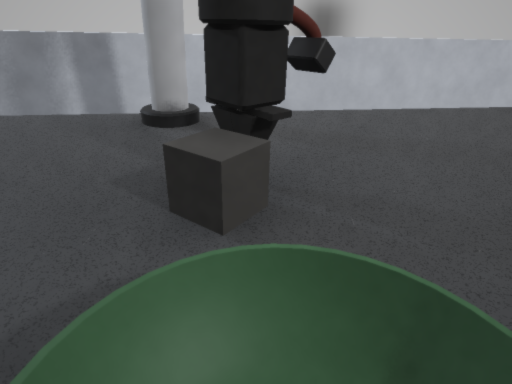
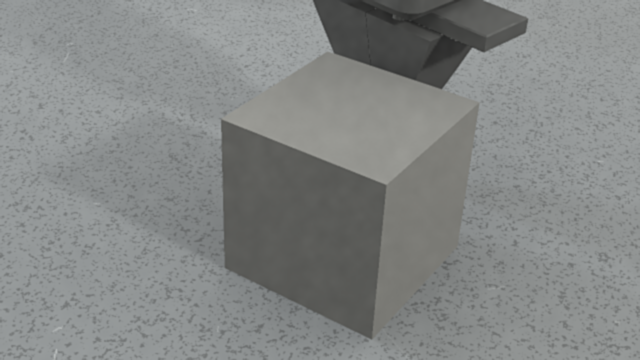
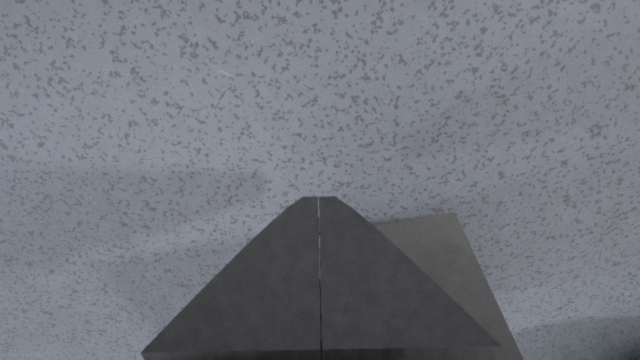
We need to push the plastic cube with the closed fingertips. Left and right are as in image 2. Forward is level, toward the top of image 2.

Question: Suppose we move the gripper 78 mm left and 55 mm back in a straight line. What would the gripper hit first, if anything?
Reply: The plastic cube
